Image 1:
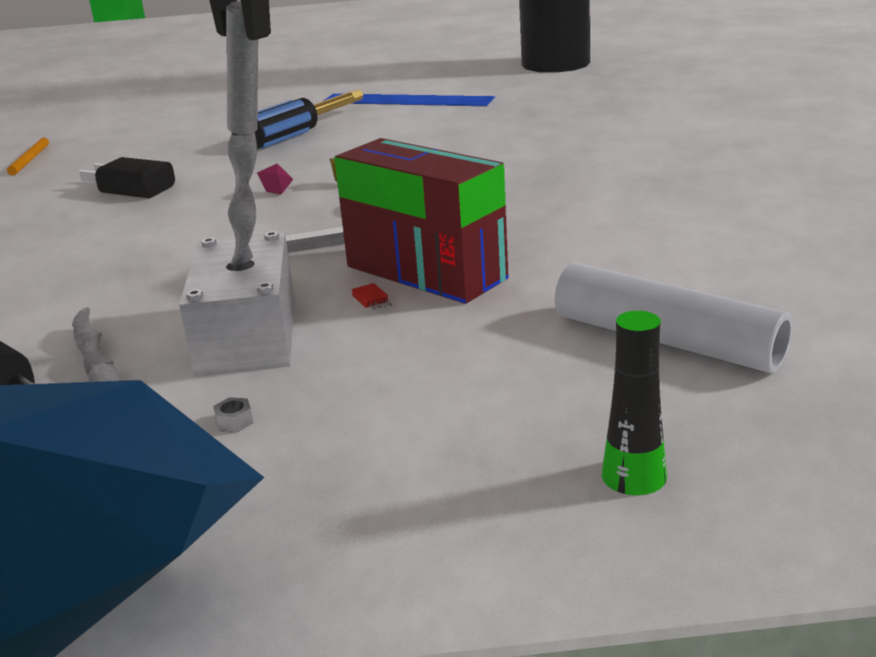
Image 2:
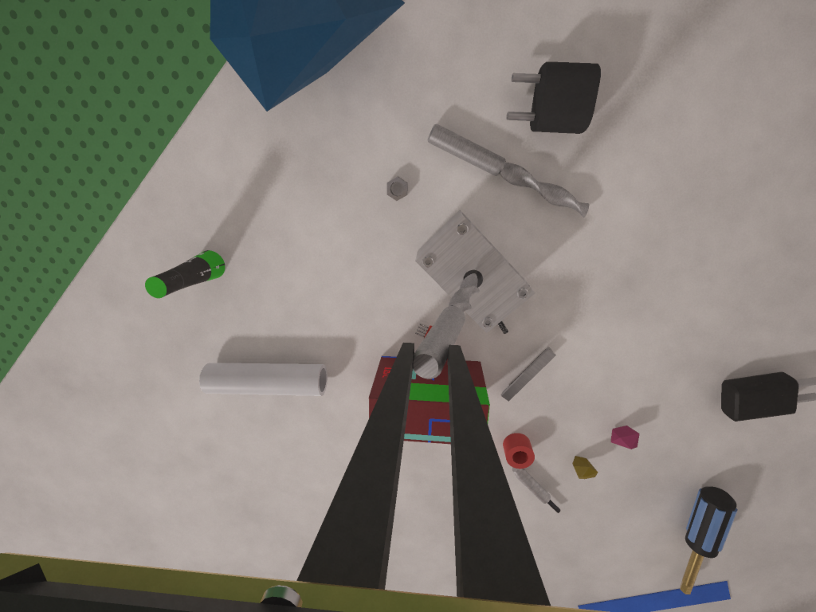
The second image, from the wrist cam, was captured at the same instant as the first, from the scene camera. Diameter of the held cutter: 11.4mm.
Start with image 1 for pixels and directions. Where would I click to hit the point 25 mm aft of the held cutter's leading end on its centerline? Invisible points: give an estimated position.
x=241, y=207
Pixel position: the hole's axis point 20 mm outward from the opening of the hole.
x=232, y=220
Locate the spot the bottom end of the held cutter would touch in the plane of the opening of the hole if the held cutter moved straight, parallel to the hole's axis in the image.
x=242, y=264
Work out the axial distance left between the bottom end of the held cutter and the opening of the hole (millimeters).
2.0 mm
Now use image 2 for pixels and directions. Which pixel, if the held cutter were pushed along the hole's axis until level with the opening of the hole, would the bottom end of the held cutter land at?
x=473, y=281
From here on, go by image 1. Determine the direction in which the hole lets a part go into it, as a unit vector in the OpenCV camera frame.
[0.07, 0.88, 0.46]
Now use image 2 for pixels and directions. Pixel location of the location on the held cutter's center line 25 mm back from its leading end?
x=466, y=294
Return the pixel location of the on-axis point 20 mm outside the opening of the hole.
x=476, y=289
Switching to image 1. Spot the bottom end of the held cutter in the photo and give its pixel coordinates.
x=241, y=259
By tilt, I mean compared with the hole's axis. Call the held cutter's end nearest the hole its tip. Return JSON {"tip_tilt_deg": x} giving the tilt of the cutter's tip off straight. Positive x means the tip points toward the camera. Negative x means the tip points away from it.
{"tip_tilt_deg": -11}
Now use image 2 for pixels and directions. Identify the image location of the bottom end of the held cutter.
x=473, y=282
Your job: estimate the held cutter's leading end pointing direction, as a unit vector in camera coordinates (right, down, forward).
[0.31, -0.32, 0.89]
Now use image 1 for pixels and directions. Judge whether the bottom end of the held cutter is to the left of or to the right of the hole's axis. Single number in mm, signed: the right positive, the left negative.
+1.0
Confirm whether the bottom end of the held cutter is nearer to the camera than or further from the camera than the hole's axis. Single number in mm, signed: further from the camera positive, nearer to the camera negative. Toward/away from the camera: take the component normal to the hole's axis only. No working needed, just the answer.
+0.7
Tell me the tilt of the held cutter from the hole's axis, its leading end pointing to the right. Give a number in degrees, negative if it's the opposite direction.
-8
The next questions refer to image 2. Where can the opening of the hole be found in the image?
x=473, y=279
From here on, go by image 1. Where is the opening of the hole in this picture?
x=240, y=265
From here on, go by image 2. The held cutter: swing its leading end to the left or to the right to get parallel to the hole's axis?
left
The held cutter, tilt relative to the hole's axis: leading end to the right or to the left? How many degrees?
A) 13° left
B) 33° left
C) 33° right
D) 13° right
D
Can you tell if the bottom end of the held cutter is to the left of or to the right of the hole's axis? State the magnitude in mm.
left, 0.4 mm
